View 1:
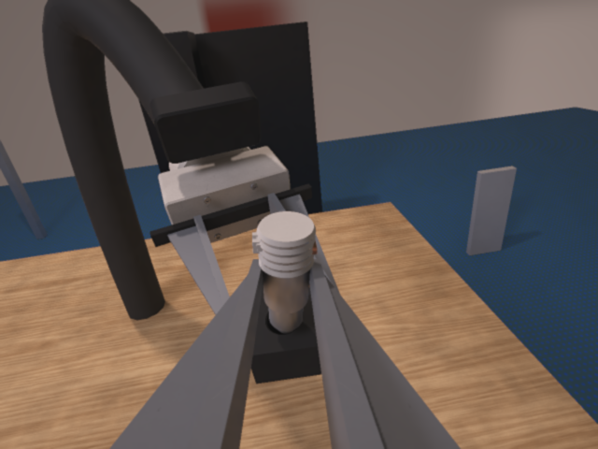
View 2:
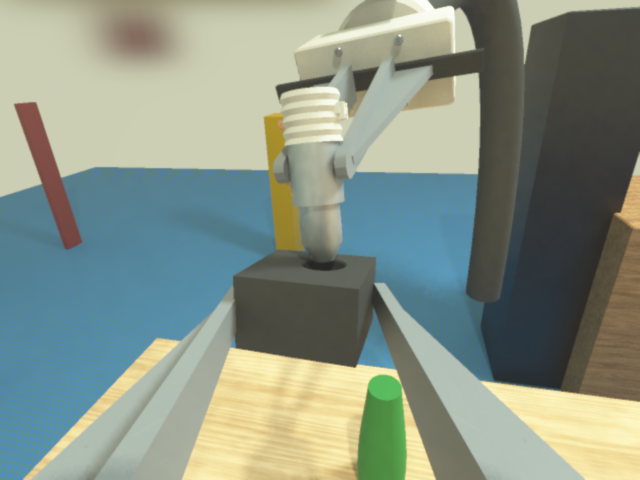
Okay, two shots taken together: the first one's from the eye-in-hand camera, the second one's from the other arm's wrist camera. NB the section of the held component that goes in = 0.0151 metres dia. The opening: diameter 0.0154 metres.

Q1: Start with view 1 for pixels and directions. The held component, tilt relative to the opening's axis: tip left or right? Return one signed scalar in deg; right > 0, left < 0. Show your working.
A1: Tip at (286, 325)
50 mm back along its center line: (286, 244)
If it were straight, that would be at (273, 247)
The difference has a component of 13.7 px right
At about 2.72 px/mm, that's 13.7 / 2.72 = 5.0 mm
Its rear end leans asin(5.0 / 50) = 6° that way, so its tip points left
So: -6
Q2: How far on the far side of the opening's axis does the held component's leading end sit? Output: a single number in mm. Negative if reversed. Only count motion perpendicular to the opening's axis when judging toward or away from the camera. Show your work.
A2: View 1: tip at (286, 325), opening at (282, 319)
View 2: tip at (323, 259), opening at (323, 264)
Let g be the gap along the axis, d the offset away from view 1's camera, and s the offset to the right in view 1
s ≈ 1.0 mm
In view 1 it looks -3.1 mm out along the axis: 0.58 g + 0.82 d = -3.1
In view 2 it looks 1.7 mm out along the axis: 0.96 g - 0.27 d + 0.05 s = 1.7
Solving: g = 0.5 mm, d = -4.2 mm
So: -4.2
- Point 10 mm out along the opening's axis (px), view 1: (280, 306)
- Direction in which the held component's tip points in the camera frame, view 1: [-0.03, 0.78, 0.63]
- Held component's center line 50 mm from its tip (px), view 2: (311, 120)
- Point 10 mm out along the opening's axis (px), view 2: (324, 237)
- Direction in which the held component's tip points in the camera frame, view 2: [0.09, 0.98, 0.19]
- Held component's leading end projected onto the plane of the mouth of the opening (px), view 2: (323, 261)
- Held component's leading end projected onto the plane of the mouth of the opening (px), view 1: (286, 326)
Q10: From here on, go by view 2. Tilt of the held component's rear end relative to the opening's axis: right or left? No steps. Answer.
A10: Left
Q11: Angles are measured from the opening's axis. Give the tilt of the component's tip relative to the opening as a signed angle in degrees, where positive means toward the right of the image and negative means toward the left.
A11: +6°
